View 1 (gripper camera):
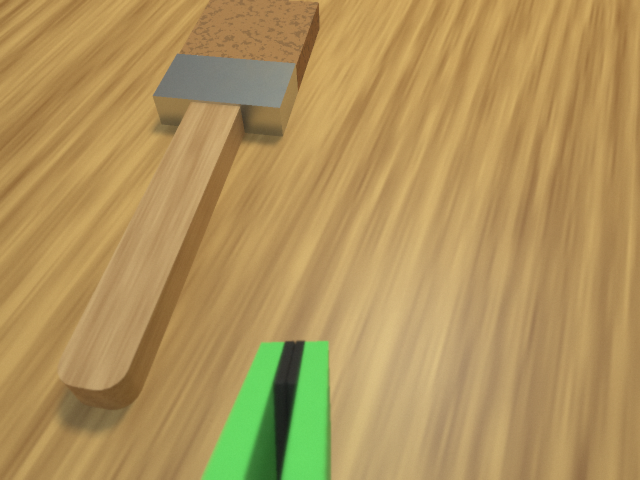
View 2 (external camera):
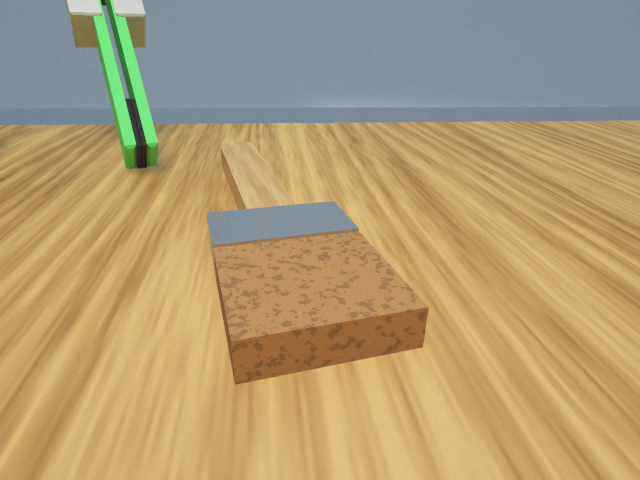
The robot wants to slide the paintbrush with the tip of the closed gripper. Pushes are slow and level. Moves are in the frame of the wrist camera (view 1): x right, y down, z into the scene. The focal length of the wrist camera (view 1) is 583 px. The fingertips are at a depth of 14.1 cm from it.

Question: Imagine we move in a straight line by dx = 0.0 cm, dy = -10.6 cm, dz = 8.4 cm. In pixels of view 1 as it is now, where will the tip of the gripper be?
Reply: [305, 57]

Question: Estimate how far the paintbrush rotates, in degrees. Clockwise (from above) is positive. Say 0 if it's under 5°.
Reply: 0

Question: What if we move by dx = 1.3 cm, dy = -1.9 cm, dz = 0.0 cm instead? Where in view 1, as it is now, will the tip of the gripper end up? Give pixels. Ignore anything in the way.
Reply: [351, 308]

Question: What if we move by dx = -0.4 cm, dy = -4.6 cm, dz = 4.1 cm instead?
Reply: [290, 205]

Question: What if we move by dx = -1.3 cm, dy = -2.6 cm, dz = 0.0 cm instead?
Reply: [241, 280]
